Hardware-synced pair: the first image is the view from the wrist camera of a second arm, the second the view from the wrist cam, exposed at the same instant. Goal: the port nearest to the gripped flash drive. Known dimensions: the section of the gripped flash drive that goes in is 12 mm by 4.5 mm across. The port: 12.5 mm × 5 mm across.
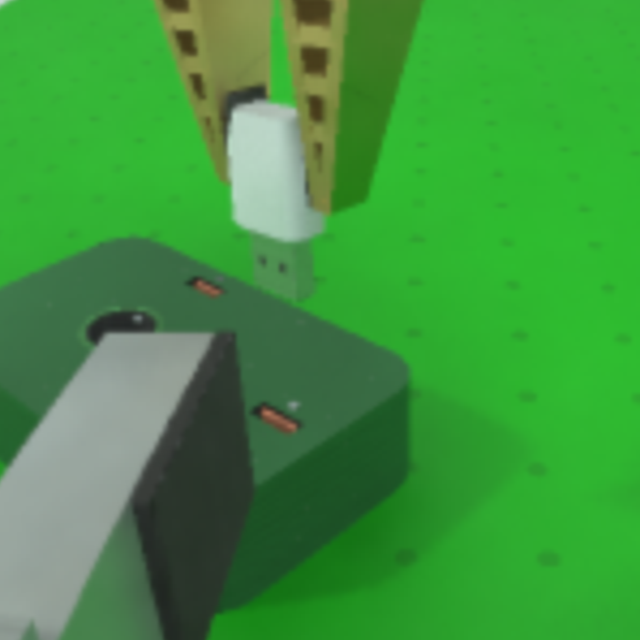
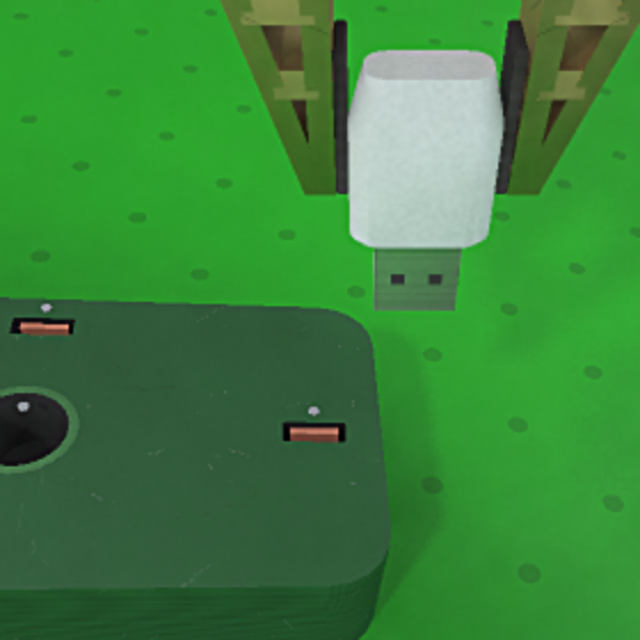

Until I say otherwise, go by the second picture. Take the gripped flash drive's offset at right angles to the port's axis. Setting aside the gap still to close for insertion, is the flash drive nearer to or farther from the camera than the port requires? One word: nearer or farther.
nearer
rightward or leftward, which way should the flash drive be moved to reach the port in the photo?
leftward
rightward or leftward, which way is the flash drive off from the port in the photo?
rightward
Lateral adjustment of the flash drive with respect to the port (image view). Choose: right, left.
Left
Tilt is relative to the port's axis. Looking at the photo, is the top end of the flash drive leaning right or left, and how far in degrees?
Left, 5°
